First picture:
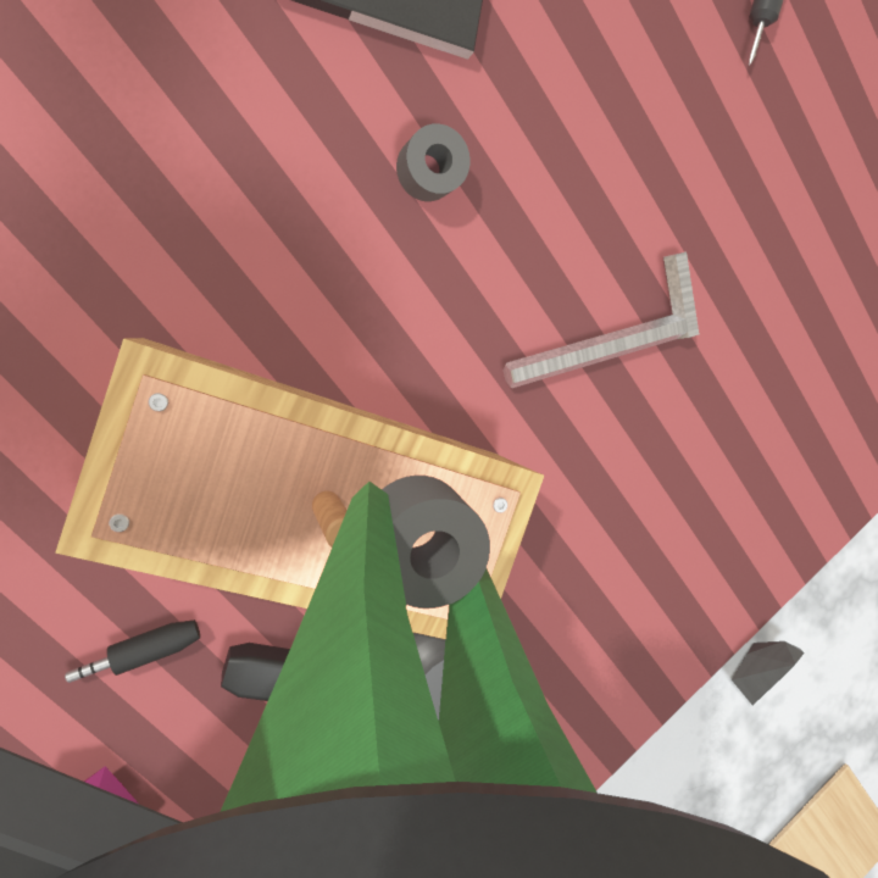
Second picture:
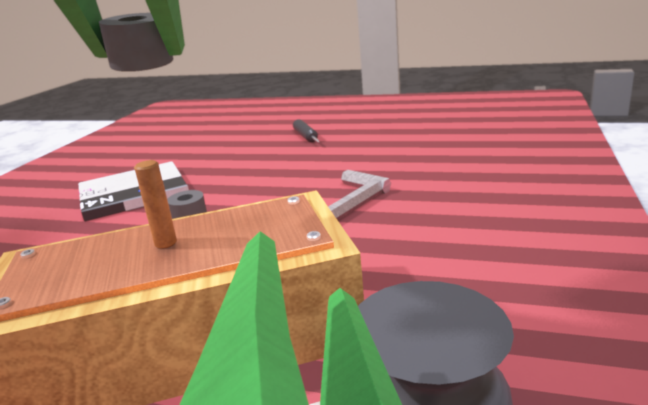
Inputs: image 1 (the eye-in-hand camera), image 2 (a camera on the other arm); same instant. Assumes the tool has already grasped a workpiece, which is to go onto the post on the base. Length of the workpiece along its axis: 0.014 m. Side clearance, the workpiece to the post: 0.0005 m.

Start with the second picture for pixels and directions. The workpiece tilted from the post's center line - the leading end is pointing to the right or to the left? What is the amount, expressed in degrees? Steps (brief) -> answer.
Leading end at [142, 63]
10 mm back along its center line: [135, 32]
If it were straight, that would be at [134, 32]
The difference has a component of 0.7 px to the right
At about 3.19 px/mm, that's 0.7 / 3.19 = 0.2 mm
Its tail end leans asin(0.2 / 10) = 1° that way, so its leading end points to the left
Answer: 1° left

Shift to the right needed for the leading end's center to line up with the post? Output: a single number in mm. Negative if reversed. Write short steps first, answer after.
Leading end at [142, 63], post at [145, 163]
Gap along the axis ≈ 30.6 mm
Pushed straight on, it lands at [162, 149]
Its miss has a component of 19.4 px to the right
Scale that way ≈ 3.0 px/mm
Offset = 19.4 / 3.0 = 6.5 mm
Answer: -6.5

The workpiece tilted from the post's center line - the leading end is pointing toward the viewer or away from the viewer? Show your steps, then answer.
If it were straight, the workpiece would be seen about 83° from end-on
It's seen about 77° from end-on
Its tail end leans 83 - 77 = 6° toward the viewer, so its leading end points away from the viewer
Answer: Away

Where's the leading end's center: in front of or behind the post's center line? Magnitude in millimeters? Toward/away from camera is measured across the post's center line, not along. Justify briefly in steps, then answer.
The second picture: leading end at [142, 63], post at [145, 163]
The first picture: leading end at [414, 525], post at [343, 535]
Let g be the gap along the axis, d the offset away from the second picture's camera, and s the offset to the right in the second picture
s ≈ 6.5 mm
In the second picture it looks 32.8 mm out along the axis: 0.95 g + 0.3 d - 0.01 s = 32.8
In the first picture it looks 5.0 mm out along the axis: 0.32 g - 0.72 d + 0.62 s = 5.0
Solving: g = 30.7 mm, d = 12.3 mm
Answer: 12.3 mm behind
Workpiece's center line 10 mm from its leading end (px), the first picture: [428, 545]
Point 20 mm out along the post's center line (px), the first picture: [358, 562]
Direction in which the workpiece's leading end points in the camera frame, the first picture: [-0.28, -0.24, 0.93]
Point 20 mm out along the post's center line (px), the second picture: [131, 105]
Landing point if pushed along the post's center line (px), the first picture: [381, 490]
